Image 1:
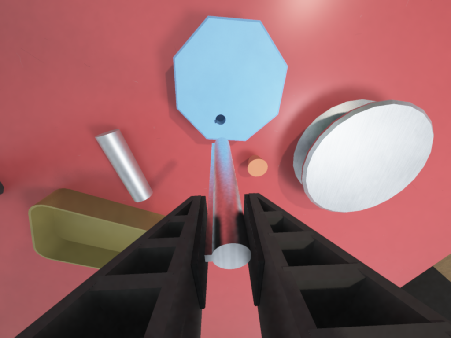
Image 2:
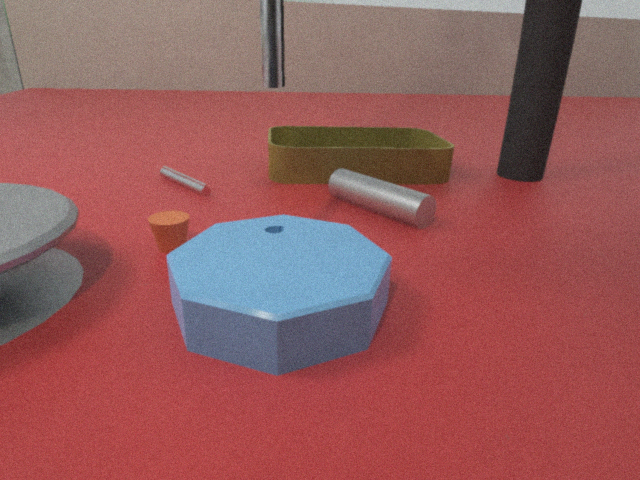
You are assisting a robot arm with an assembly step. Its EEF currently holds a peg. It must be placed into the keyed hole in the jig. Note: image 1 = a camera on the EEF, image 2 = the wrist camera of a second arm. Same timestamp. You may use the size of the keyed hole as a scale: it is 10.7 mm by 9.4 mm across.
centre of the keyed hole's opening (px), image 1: (220, 119)
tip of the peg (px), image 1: (221, 144)
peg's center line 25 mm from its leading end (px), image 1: (223, 164)
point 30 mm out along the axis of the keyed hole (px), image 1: (220, 128)
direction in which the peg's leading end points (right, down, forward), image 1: [-0.05, -0.47, 0.88]
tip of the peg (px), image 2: (272, 86)
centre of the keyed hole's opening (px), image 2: (274, 229)
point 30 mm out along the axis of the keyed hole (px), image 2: (273, 170)
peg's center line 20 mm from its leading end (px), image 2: (271, 36)
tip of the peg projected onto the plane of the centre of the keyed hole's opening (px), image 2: (273, 230)
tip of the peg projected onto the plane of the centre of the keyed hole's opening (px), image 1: (221, 118)
